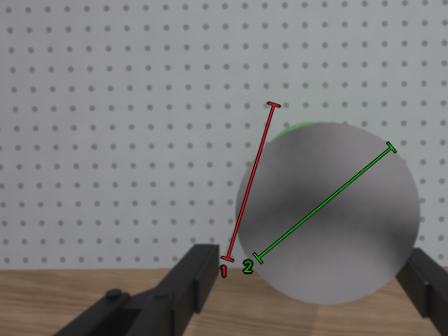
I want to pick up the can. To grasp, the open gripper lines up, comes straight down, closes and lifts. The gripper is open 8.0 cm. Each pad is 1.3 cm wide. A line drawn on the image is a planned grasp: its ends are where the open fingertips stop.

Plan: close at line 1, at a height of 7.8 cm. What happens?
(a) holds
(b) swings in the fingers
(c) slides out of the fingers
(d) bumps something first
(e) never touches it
c
